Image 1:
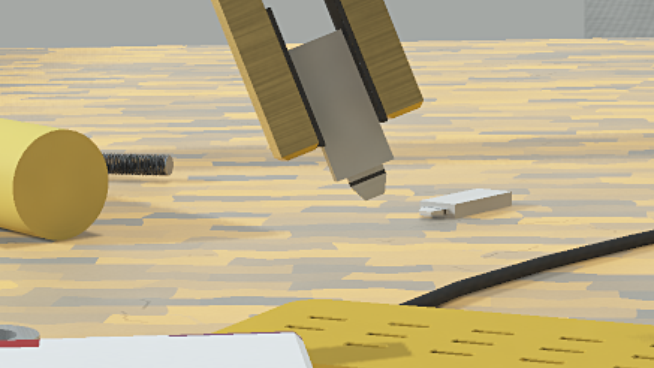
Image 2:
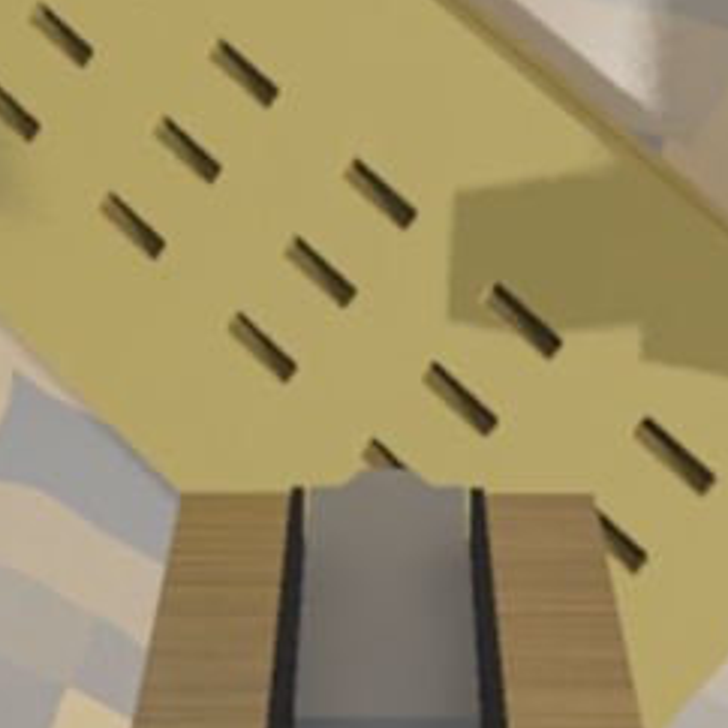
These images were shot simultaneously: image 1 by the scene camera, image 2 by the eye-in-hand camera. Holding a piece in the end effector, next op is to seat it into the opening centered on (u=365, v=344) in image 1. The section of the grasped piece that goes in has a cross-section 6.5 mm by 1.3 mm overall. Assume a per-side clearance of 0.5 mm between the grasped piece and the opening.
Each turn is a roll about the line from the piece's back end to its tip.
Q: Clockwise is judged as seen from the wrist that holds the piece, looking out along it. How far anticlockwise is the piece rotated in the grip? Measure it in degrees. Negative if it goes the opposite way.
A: 0

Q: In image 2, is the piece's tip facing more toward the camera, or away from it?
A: Away
